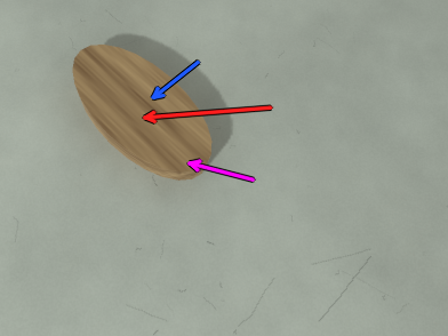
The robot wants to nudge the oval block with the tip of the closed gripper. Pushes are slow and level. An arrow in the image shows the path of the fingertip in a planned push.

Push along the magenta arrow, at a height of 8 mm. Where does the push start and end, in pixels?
From (253, 179) to (190, 163)

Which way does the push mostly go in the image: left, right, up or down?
left

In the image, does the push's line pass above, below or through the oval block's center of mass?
Below it

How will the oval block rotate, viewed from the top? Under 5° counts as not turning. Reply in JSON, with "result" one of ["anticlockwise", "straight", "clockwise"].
{"result": "clockwise"}
